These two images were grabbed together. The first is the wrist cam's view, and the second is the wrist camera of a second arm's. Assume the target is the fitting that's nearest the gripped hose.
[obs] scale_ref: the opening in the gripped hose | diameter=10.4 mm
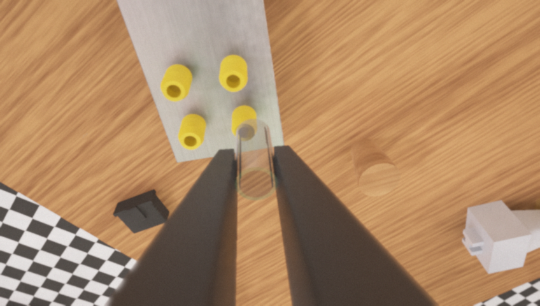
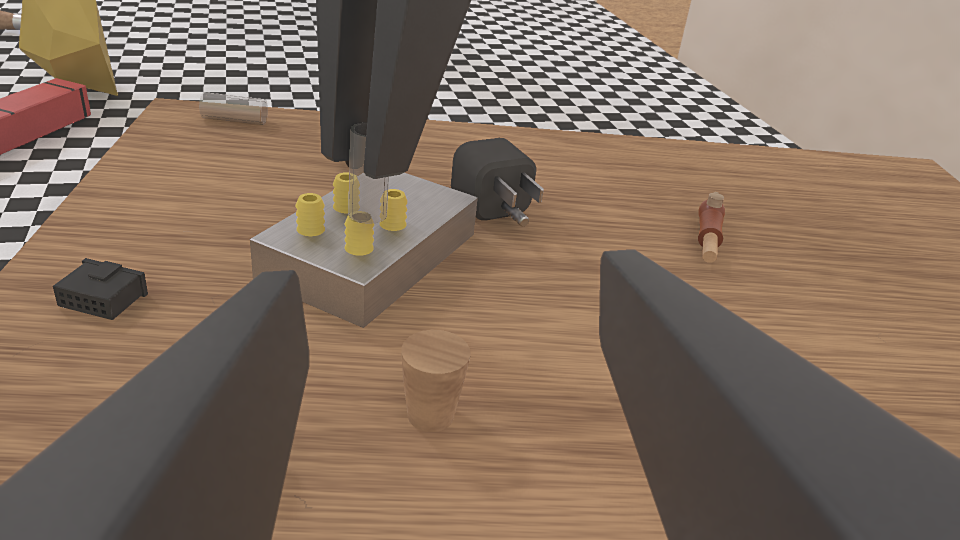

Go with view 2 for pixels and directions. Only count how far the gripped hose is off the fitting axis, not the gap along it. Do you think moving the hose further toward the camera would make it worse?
Yes
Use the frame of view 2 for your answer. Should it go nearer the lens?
No
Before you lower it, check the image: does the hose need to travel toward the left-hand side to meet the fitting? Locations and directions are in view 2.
Yes
